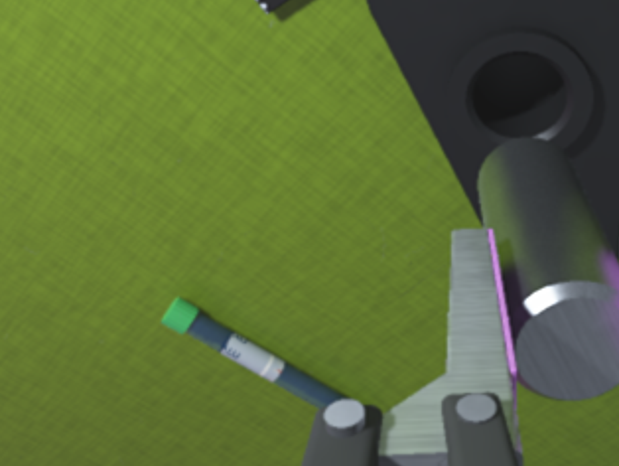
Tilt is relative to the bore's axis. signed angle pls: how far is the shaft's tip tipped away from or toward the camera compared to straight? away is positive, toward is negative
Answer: +9°
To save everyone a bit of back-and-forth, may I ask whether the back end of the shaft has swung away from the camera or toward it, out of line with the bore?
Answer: Toward
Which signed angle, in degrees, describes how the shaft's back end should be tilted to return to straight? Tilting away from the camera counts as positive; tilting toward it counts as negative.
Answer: +9°
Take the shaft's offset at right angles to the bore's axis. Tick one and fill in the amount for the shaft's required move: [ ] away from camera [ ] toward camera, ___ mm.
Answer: Toward camera, 1 mm
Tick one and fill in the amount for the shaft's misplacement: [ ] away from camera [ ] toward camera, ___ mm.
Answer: Away from camera, 1 mm
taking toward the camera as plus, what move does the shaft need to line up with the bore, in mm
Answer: +1 mm
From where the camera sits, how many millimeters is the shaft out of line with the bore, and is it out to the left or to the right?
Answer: 2 mm, to the right
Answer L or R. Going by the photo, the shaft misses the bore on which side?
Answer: R
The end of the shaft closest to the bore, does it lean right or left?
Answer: It leans left.
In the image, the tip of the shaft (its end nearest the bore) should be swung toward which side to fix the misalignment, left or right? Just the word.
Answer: right
